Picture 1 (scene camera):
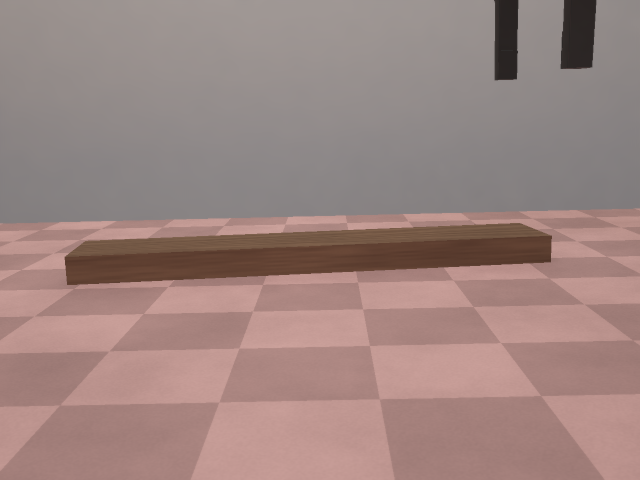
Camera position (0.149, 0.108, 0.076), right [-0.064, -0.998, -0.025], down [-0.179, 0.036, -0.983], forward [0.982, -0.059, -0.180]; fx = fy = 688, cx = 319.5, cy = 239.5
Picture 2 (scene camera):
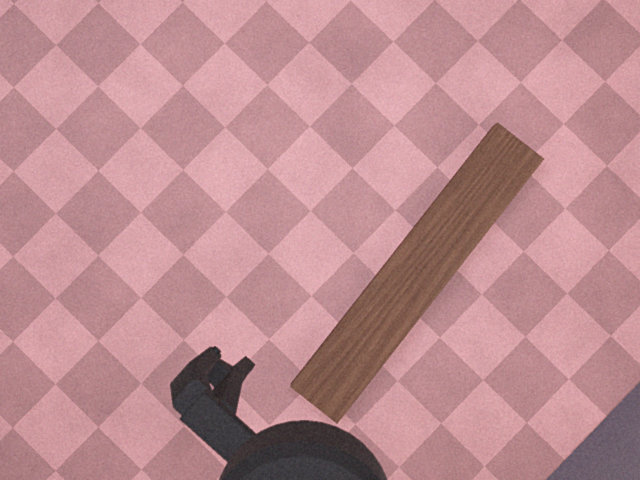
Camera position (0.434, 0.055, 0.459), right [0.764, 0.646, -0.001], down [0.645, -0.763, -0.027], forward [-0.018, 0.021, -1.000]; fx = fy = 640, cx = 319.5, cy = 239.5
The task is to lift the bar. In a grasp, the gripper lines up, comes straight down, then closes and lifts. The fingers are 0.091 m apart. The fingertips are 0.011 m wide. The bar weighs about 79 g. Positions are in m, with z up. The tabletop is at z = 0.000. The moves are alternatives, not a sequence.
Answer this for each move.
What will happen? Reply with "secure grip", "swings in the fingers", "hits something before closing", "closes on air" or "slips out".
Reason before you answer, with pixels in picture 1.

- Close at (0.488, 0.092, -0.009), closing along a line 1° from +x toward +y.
Open fingertips: (308, 264) and (320, 307)
Their height above the table: -0.009 m
Way in: a finger hits the table at (308, 290).
Answer: hits something before closing

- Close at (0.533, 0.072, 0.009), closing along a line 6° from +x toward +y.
Open fingertips: (328, 220) and (360, 246)
Their height above the table: 0.009 m
Way in: a finger hits the bar at (370, 239).
Answer: hits something before closing
